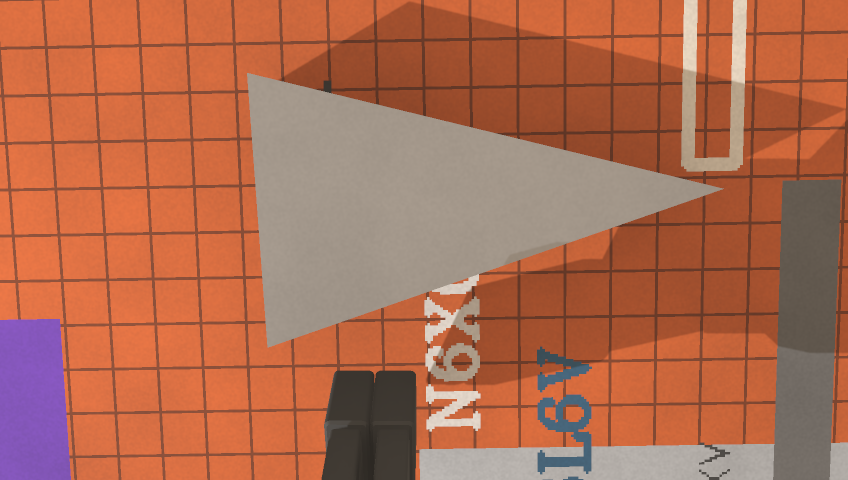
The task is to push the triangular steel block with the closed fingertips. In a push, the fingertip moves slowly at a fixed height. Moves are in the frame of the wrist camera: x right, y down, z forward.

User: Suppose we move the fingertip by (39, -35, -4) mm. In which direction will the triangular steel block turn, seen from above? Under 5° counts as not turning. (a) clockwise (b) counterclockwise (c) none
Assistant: b
